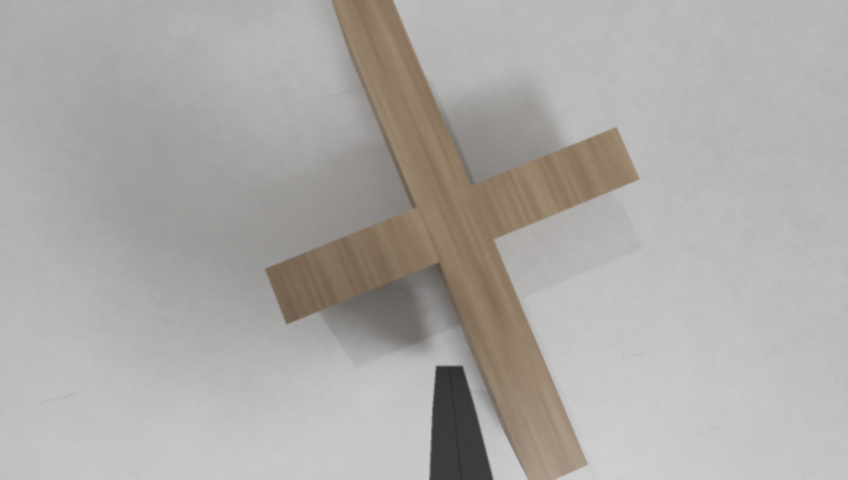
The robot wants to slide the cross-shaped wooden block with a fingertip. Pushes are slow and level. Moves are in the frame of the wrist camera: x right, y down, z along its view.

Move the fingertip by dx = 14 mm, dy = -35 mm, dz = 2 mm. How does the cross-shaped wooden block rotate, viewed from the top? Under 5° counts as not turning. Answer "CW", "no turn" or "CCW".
CCW

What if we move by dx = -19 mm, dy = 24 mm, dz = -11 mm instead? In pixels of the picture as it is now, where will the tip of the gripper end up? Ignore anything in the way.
(386, 476)

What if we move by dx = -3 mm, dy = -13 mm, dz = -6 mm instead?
(438, 345)
